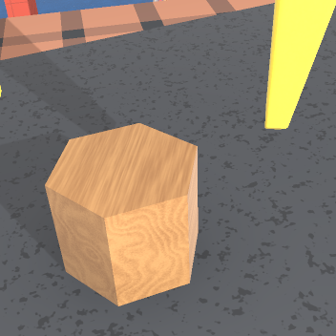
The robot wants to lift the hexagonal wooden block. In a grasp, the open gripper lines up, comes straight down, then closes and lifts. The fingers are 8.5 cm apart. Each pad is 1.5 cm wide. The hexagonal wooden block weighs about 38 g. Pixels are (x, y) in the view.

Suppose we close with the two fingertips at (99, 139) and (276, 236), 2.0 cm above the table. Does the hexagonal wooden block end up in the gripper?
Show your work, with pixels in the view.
Way in: clear.
The fingers overlap it by 1.9 cm from their tips.
They meet a corner or a slope.
That's too steep for friction to hold.
Answer: No.
